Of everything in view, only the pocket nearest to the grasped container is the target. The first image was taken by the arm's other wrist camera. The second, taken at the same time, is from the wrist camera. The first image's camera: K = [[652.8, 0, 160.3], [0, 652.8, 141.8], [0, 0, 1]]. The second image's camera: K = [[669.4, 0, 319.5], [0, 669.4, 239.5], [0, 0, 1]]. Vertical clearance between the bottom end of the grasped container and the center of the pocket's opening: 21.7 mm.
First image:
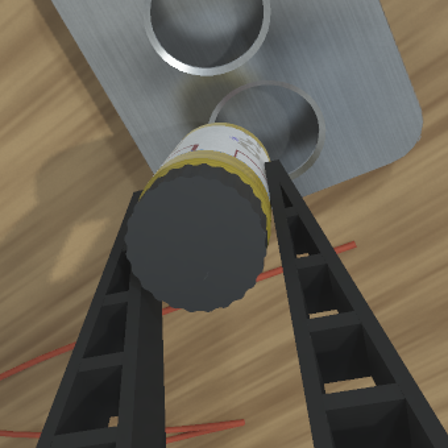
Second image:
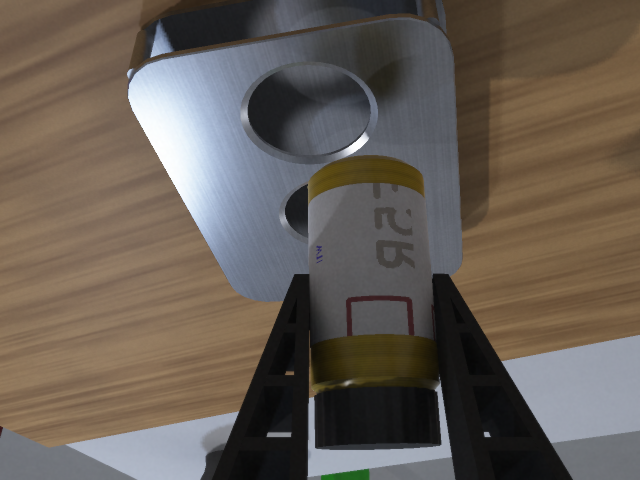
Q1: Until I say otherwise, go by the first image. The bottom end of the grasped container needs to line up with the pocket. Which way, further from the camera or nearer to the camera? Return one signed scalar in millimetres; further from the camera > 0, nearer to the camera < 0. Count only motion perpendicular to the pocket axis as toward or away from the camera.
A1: 0
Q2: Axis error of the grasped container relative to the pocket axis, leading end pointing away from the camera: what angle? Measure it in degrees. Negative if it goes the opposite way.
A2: 16
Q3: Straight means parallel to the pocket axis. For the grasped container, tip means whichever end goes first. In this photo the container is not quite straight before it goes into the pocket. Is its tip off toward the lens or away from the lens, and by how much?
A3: Away from the lens, 16°
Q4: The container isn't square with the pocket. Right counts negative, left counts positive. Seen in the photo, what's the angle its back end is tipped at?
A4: 3°
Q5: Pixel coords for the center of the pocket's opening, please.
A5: (265, 135)
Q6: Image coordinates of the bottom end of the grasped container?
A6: (221, 171)
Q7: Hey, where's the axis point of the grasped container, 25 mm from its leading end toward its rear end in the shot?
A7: (213, 191)
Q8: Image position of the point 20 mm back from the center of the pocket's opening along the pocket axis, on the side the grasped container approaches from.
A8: (270, 163)
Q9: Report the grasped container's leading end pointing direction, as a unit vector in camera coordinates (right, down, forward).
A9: [0.17, -0.18, 0.97]
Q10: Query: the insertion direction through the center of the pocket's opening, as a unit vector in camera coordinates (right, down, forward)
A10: [0.08, -0.44, 0.89]
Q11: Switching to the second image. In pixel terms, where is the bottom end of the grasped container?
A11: (365, 178)
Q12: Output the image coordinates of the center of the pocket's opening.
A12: (309, 117)
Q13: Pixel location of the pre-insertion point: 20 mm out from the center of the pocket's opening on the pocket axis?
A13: (309, 168)
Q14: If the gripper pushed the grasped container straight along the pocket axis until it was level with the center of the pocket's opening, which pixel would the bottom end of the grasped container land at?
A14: (361, 121)
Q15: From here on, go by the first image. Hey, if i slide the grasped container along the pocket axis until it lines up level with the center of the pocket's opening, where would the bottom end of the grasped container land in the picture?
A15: (220, 140)
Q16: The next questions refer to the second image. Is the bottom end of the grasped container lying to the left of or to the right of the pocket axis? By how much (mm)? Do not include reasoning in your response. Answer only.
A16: Right, 15 mm
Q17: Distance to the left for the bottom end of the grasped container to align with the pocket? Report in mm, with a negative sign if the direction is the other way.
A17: 15
